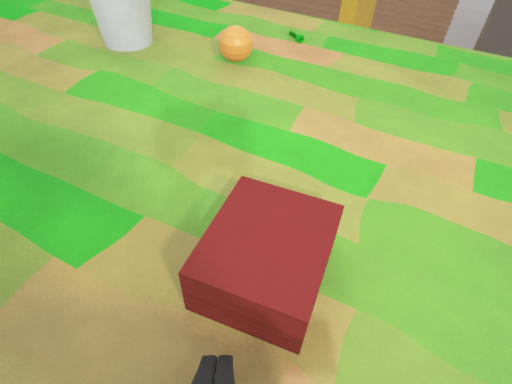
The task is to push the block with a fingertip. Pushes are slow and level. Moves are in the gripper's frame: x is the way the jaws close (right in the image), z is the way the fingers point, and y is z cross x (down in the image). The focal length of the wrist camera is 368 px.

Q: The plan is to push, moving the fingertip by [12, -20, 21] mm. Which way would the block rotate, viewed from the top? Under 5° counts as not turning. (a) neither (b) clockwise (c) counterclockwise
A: a
